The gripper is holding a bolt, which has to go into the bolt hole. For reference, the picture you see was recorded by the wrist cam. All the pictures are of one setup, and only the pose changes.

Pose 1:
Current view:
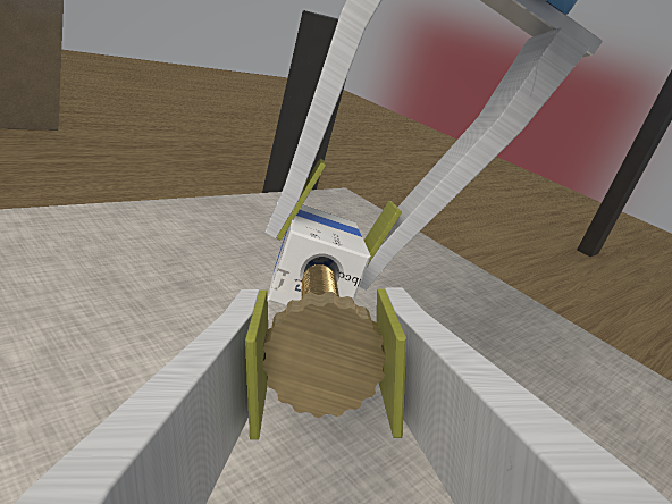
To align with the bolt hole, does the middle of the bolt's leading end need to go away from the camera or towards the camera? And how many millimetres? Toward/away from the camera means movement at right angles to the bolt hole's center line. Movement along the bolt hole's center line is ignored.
Towards, 1.6 mm

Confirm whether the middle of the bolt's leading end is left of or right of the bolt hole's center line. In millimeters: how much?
Left, 1.1 mm
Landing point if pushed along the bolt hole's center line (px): (319, 279)
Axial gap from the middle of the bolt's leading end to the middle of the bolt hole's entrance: 1.0 mm

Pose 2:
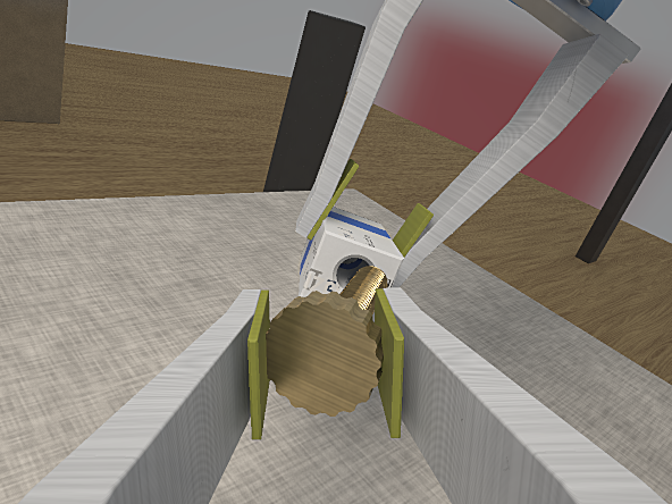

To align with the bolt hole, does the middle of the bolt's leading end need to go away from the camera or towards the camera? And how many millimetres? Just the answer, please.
Towards, 3.2 mm

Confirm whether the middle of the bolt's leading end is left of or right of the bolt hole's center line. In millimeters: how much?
Right, 4.7 mm
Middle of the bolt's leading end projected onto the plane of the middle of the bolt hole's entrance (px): (370, 280)
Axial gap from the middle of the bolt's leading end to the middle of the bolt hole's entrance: 1.8 mm

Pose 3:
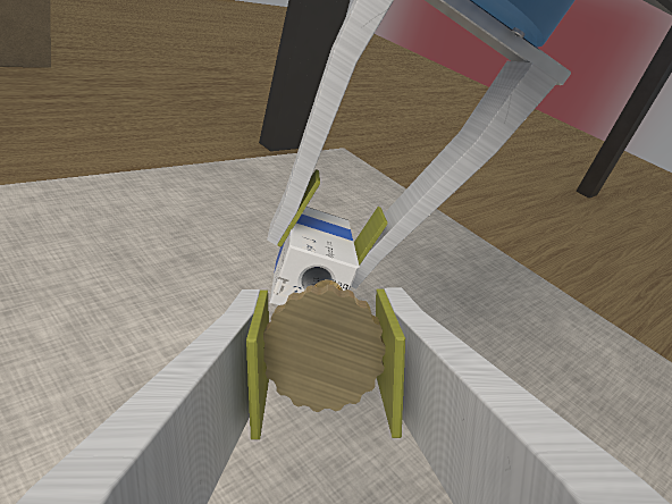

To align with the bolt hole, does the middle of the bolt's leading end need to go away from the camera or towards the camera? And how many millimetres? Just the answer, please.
Away, 7.0 mm

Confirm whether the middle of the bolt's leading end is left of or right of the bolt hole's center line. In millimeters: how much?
Right, 3.5 mm
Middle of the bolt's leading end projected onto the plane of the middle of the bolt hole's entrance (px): (324, 265)
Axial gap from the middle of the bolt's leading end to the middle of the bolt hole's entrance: 27.9 mm

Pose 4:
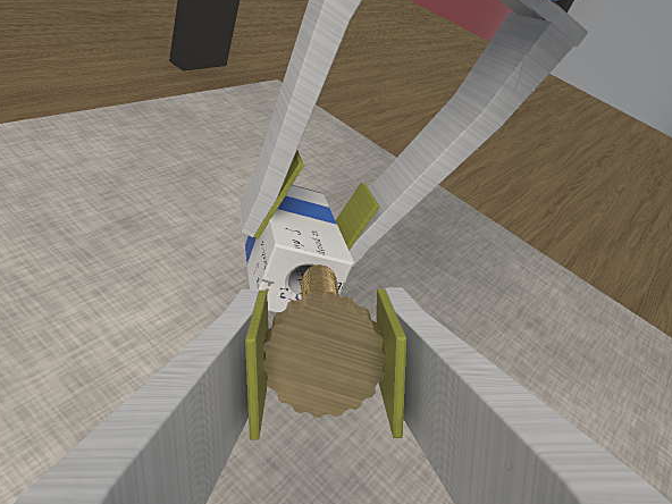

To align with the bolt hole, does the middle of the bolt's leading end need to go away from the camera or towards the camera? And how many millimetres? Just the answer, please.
Away, 0.5 mm

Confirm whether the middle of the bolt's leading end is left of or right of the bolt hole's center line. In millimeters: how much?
Right, 4.4 mm
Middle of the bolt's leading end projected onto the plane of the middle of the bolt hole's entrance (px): (318, 277)
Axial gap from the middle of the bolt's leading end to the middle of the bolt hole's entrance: 1.8 mm

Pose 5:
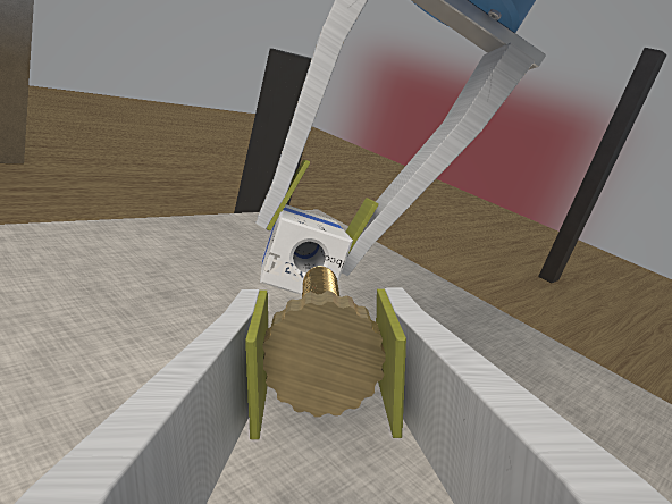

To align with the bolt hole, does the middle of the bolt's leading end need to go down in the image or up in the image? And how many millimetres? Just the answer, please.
Up, 4.0 mm

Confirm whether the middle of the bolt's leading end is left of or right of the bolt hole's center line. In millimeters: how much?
Right, 2.2 mm
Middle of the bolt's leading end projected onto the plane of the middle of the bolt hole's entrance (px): (315, 268)

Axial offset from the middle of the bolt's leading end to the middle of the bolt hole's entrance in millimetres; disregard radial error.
Hard to tell when looking along the axis: about 20 to 42 mm. A look from the side would settle it.

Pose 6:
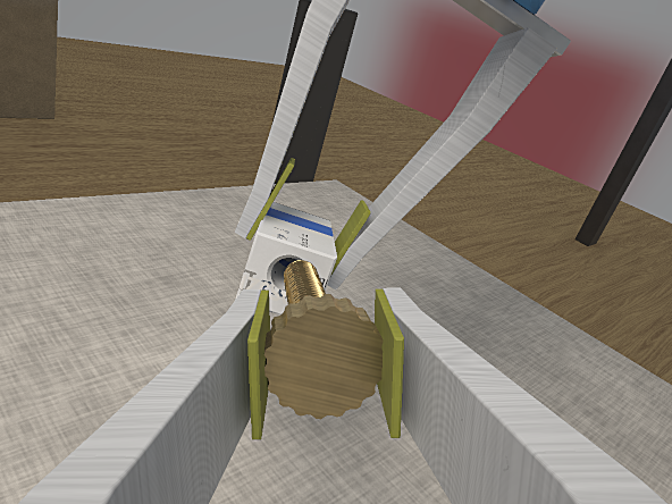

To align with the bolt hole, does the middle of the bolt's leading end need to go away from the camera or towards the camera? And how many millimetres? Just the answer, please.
Away, 1.0 mm

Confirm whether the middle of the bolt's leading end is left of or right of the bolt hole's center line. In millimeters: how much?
Right, 4.0 mm
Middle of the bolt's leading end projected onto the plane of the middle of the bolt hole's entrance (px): (300, 274)
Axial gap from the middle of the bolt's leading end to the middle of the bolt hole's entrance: 1.9 mm

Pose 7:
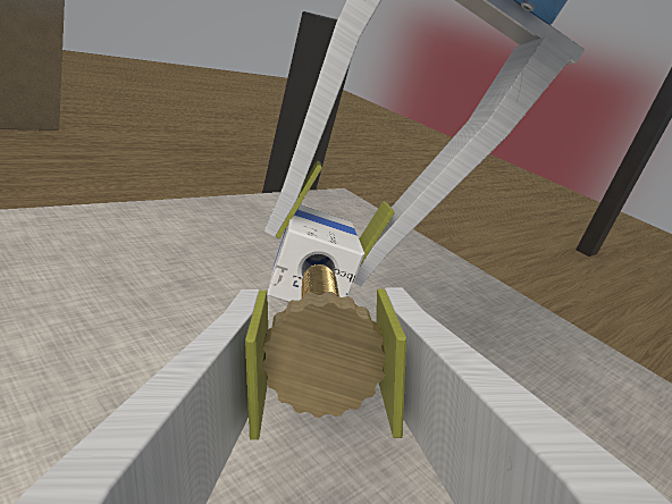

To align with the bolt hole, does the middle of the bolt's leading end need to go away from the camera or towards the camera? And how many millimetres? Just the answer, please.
0.0 mm

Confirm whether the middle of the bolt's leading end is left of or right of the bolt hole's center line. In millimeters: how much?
0.0 mm
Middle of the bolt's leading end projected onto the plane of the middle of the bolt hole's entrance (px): (318, 271)
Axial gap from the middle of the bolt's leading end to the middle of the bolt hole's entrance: 11.1 mm
